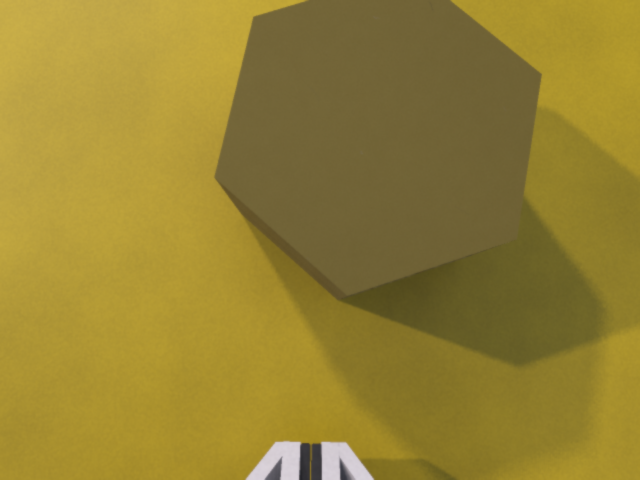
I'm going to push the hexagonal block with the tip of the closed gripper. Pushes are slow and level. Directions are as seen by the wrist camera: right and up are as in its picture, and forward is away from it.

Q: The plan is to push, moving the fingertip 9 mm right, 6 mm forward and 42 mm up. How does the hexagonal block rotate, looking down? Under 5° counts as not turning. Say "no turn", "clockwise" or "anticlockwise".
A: no turn
